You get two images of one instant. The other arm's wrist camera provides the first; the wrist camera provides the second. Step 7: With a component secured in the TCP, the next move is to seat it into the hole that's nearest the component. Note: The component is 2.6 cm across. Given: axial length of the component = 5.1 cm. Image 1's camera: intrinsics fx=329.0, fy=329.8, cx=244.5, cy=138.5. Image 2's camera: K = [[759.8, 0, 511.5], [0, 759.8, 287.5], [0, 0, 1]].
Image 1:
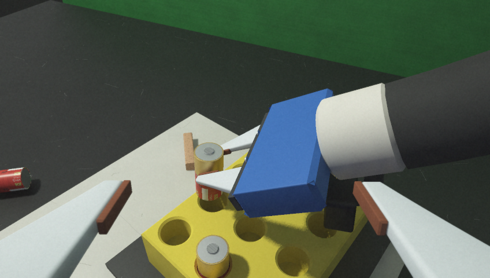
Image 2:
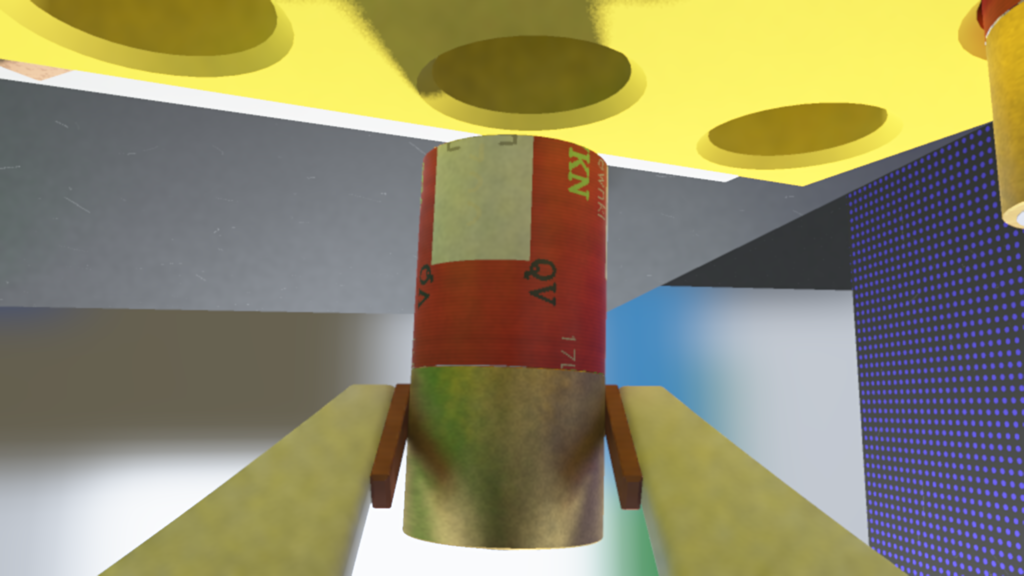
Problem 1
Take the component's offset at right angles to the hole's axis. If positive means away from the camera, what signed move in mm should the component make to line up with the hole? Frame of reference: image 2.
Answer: -4 mm
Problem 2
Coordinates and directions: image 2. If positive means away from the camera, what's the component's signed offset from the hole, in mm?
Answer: +4 mm
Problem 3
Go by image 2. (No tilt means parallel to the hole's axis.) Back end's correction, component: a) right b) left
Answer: a
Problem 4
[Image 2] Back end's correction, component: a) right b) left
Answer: a
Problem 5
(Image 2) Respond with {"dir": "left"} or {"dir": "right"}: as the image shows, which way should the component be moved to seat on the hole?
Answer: {"dir": "right"}
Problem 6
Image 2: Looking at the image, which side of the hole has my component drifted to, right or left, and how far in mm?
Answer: Left, 2 mm
